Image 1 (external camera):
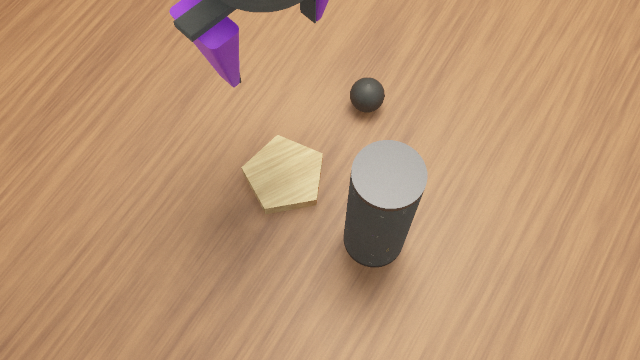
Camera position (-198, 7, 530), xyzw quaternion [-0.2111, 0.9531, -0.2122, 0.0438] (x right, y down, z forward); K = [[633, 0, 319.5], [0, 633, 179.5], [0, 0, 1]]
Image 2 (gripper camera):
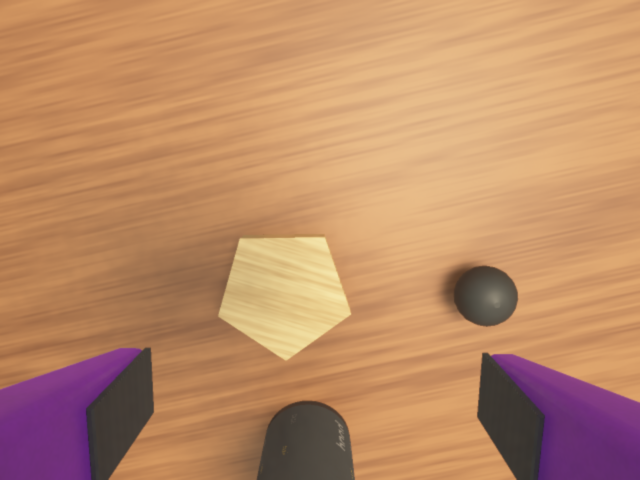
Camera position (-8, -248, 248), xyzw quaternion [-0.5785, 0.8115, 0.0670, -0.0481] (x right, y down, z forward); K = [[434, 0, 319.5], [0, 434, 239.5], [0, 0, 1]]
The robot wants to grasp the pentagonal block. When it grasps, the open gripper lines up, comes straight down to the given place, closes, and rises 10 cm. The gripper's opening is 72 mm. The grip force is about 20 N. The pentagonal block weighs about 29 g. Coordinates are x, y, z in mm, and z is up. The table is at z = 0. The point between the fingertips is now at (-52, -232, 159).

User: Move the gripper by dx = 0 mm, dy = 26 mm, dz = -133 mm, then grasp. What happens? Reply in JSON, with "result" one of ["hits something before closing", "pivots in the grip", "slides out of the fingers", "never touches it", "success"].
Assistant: {"result": "never touches it"}

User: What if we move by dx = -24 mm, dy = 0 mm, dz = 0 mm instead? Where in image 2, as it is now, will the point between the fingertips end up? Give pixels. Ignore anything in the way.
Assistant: (350, 473)

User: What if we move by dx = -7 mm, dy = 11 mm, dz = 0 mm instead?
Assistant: (282, 425)

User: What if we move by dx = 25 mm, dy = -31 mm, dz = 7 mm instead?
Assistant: (424, 239)

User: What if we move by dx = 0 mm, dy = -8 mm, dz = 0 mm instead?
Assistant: (349, 371)
